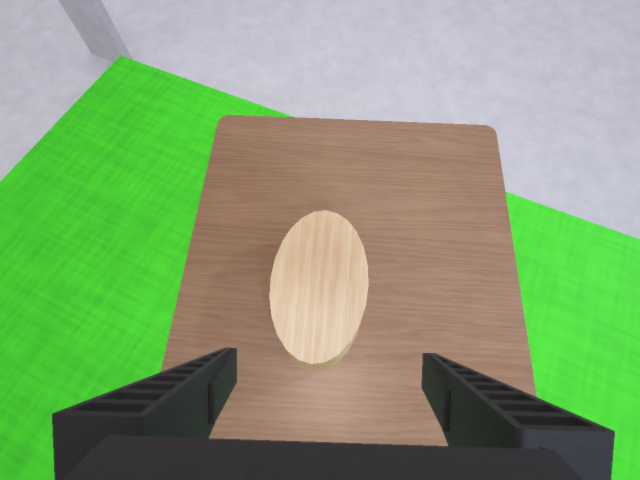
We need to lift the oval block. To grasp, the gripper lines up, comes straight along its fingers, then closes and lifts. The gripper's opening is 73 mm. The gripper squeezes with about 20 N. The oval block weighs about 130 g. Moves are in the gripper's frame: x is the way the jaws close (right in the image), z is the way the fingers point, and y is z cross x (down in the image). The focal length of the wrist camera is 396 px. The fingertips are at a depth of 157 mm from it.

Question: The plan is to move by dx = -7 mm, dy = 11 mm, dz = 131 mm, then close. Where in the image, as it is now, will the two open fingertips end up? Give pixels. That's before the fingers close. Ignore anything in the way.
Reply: [270, 307] and [371, 310]

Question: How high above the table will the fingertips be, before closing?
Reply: 13 mm

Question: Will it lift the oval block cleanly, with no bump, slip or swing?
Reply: Yes

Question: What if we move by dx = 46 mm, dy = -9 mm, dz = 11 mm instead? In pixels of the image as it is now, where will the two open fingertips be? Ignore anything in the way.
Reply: [352, 337] and [527, 342]

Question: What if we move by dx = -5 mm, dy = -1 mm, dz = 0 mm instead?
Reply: [224, 362] and [408, 367]

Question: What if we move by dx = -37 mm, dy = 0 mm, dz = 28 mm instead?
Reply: [172, 339] and [327, 343]

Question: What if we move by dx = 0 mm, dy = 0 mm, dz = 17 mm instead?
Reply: [246, 349] and [412, 353]

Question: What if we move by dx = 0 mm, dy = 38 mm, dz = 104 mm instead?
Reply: [274, 358] and [384, 361]

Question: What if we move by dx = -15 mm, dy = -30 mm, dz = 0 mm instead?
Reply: [199, 291] and [386, 295]

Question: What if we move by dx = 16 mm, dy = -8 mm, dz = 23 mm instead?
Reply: [284, 327] and [446, 331]
